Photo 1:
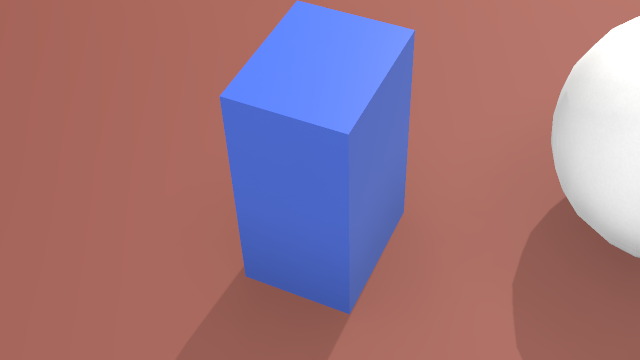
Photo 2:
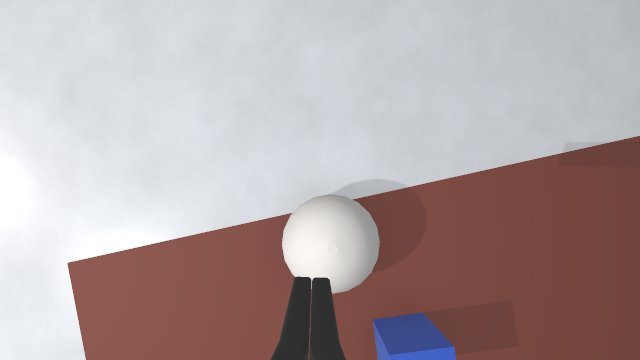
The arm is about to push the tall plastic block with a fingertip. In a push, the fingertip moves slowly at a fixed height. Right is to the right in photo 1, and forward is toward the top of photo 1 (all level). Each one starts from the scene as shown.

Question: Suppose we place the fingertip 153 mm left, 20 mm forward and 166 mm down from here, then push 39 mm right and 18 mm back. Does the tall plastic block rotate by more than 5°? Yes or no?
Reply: Yes

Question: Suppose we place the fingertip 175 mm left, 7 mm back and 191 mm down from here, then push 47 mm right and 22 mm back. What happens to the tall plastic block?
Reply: It slides, and turns counterclockwise by about 20° (seen from above).

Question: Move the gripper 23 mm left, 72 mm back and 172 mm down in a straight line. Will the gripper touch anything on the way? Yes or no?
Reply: No

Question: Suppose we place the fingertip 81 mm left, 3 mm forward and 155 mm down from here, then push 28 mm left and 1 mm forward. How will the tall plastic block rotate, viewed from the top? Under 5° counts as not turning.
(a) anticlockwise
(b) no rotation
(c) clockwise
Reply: a

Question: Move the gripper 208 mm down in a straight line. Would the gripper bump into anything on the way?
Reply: Yes

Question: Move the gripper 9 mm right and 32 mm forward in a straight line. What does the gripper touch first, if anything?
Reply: Nothing
